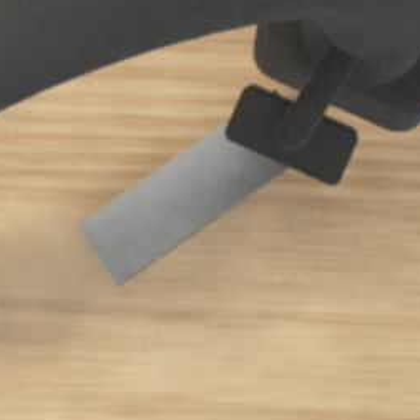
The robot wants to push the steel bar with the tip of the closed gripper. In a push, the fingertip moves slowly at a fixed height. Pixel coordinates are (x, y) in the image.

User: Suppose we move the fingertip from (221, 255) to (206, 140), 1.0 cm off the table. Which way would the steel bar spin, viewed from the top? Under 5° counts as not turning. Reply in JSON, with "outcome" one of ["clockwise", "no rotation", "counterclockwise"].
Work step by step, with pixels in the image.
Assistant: In the image, it goes mostly up.
The center of mass is at (197, 187).
The push's line passes right of the center of mass.
Pushing up, right of the center of mass, turns it counterclockwise.
Answer: {"outcome": "counterclockwise"}
